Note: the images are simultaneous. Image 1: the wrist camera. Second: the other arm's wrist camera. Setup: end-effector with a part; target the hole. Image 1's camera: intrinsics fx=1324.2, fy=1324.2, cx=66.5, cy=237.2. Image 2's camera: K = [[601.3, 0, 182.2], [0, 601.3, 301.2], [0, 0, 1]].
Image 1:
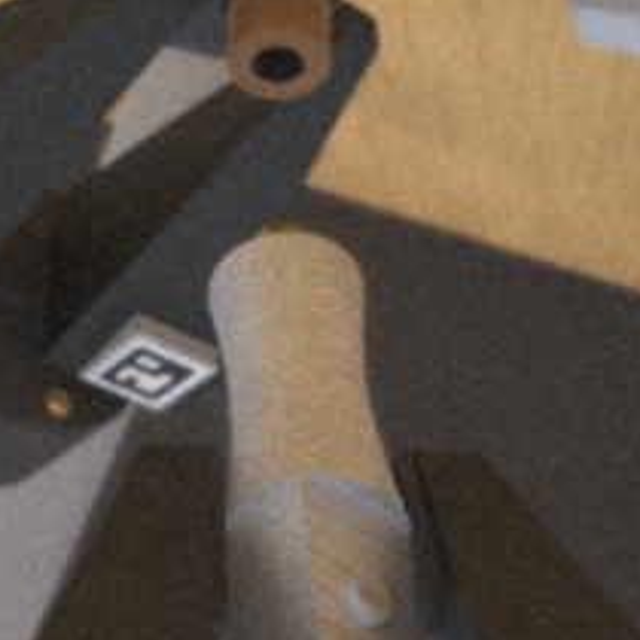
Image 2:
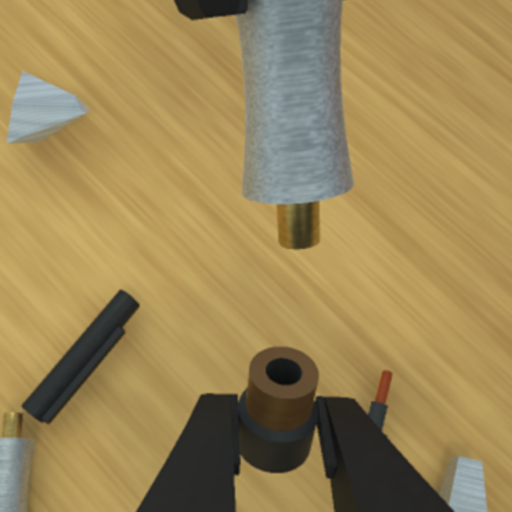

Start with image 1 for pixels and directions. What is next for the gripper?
Swing the part's back end 5° left and 18° farther from the camera, pivoting on its tip. Move the part 0.6 mm left and 1.4 mm farther from the camera. Then slide it straight in.
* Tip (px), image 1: [279, 245]
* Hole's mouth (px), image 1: [278, 65]
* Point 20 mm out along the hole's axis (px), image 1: [275, 187]
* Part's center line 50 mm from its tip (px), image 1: [322, 595]
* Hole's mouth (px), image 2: [283, 371]
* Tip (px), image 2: [299, 242]
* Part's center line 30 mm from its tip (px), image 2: [289, 41]
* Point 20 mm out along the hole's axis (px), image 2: [296, 293]
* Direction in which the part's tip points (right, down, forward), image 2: [0.13, 0.90, 0.42]
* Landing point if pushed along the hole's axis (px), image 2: [280, 365]
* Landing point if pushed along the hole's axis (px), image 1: [282, 57]
